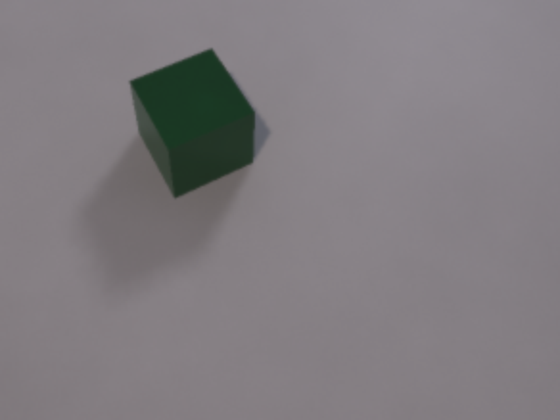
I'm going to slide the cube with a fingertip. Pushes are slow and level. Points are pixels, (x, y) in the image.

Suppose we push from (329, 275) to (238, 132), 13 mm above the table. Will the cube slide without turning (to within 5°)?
No

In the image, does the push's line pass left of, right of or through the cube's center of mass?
Right of it
